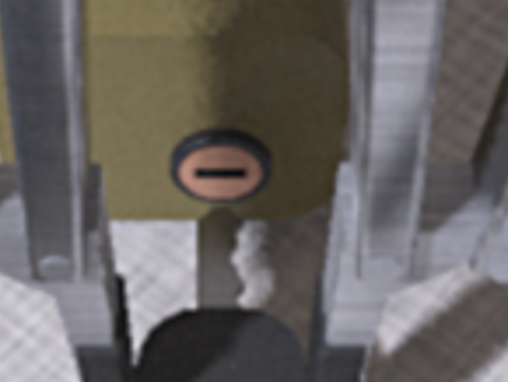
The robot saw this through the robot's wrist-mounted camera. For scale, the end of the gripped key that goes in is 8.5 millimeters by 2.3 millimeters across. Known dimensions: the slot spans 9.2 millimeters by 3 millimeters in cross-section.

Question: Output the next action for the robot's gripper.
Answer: It's lined up and straight, so guide it straight in.

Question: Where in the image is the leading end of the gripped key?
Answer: (220, 211)

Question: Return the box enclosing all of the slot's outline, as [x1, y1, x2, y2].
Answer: [194, 167, 246, 178]

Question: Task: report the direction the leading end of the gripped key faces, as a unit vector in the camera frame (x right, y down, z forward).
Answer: [0.00, -0.88, 0.47]

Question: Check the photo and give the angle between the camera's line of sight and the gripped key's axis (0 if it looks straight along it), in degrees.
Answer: 53°

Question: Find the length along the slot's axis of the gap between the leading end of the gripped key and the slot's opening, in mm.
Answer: 8.5 mm

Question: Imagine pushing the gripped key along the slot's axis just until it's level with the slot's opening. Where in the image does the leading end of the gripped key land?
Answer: (220, 173)
